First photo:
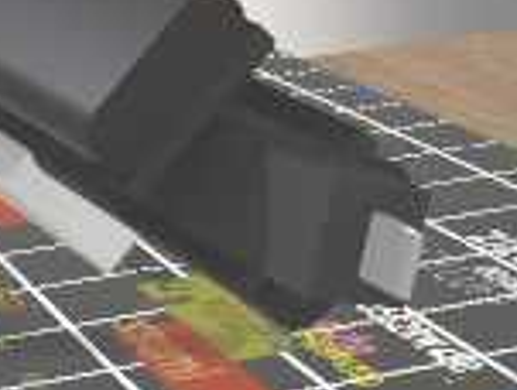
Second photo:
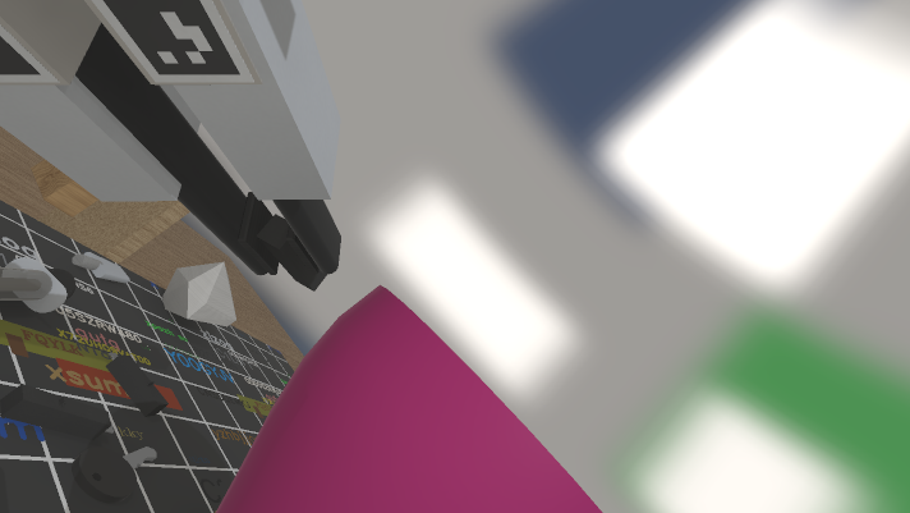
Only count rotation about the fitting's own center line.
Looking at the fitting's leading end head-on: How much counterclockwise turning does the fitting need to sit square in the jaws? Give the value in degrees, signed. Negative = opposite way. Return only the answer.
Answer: -31
